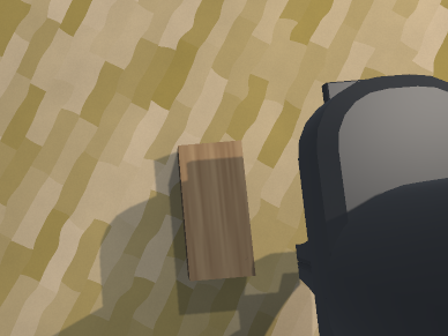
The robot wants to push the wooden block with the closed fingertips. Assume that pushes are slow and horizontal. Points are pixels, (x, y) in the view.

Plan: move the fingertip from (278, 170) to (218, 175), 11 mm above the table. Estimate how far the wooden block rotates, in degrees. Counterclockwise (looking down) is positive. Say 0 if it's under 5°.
24

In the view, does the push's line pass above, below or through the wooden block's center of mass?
Above it

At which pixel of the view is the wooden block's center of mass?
(213, 209)
